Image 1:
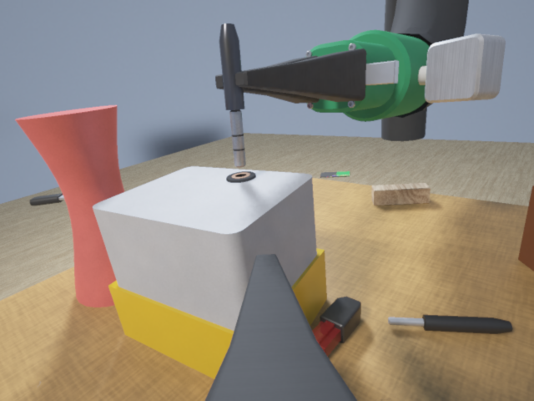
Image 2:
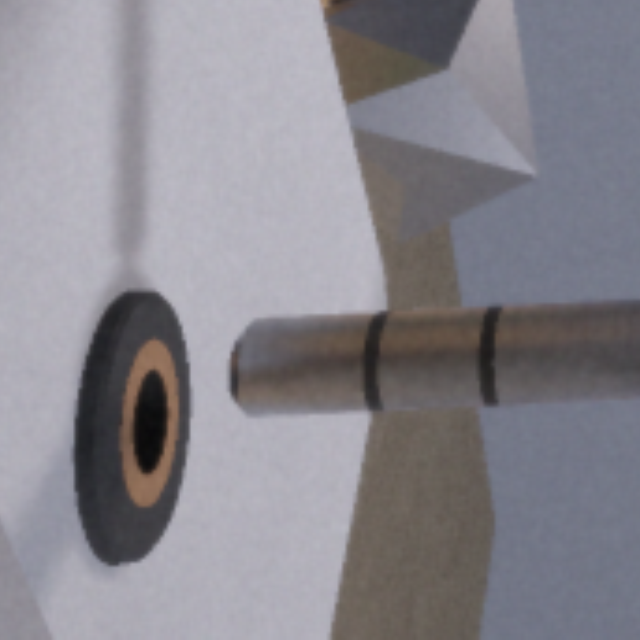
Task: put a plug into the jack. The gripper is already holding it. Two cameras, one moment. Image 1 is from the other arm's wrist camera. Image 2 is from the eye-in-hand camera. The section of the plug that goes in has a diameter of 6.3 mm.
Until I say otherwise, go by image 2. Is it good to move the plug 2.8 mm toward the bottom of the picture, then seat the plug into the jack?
No. Swing the plug's tail end 3 deg toward the top of the picture and 3 deg further from the camera, pivoting on its leading end. Then make that move, and push it straight in.
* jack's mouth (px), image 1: x=240, y=175
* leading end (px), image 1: x=240, y=166
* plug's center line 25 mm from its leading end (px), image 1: x=236, y=119
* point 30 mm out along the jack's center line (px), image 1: x=233, y=121
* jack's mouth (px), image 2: x=150, y=421
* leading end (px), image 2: x=240, y=367
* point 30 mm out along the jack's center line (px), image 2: x=608, y=374
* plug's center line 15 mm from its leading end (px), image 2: x=466, y=356
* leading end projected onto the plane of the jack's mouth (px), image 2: x=150, y=377
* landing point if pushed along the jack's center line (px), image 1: x=241, y=176
